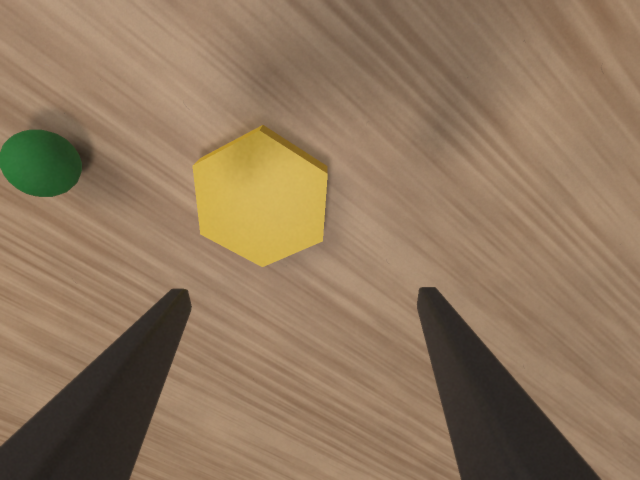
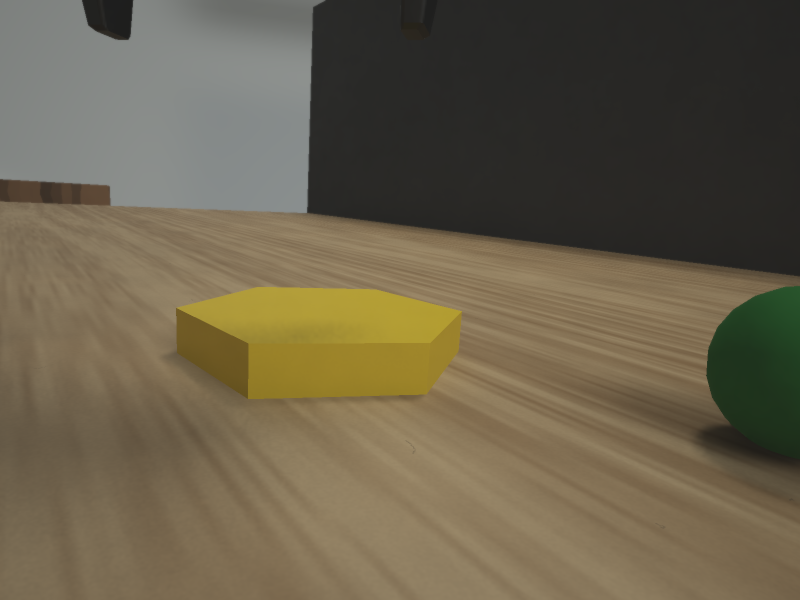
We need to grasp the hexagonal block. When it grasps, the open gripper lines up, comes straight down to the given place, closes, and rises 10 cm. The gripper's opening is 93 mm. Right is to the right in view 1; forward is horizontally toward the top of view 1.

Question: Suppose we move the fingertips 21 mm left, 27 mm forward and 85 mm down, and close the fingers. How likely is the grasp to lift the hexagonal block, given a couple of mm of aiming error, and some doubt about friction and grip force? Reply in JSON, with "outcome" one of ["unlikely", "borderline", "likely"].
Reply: {"outcome": "borderline"}

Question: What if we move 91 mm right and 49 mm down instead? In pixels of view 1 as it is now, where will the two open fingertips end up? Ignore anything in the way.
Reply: (393, 240) and (574, 239)

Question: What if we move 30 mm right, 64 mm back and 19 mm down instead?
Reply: (277, 371) and (450, 370)
